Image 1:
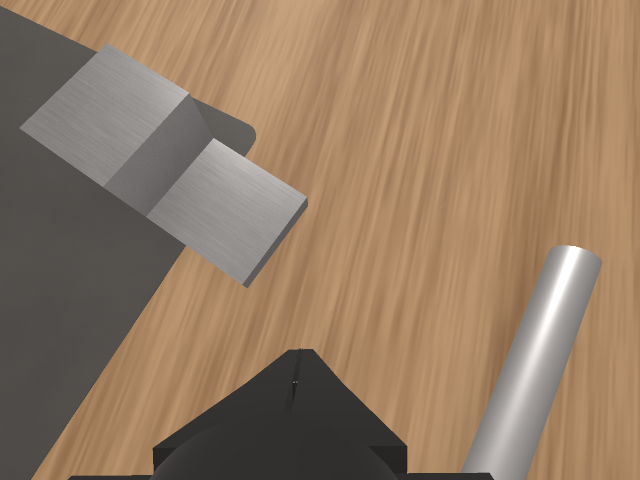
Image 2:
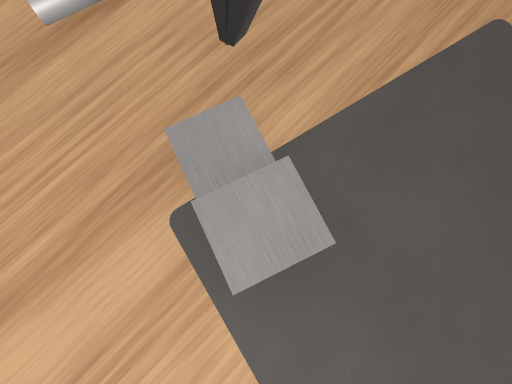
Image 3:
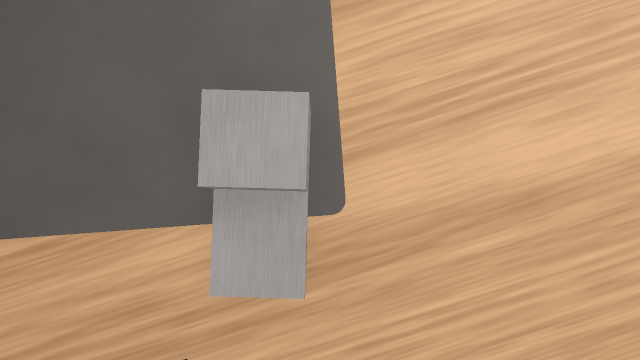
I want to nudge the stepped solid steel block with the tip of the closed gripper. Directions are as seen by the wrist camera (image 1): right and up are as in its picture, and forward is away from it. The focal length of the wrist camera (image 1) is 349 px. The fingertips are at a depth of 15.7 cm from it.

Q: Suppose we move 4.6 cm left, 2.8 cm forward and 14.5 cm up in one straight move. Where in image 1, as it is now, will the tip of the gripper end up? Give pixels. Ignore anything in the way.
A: (216, 74)

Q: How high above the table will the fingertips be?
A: 2.1 cm

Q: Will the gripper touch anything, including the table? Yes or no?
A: Yes
